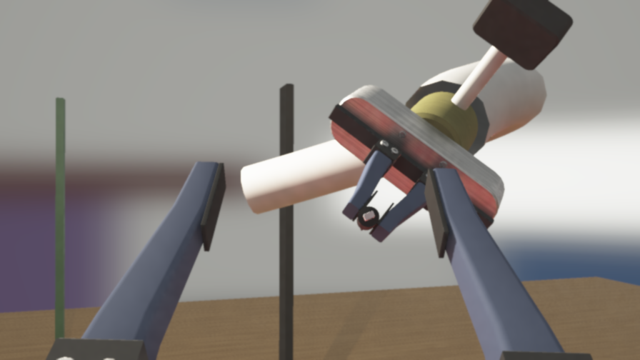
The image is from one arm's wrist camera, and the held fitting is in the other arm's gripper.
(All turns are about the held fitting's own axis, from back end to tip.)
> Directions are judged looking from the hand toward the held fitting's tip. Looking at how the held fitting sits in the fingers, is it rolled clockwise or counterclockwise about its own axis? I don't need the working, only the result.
Counterclockwise

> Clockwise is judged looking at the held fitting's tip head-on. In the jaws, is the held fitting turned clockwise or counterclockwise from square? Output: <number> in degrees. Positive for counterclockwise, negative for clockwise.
-29
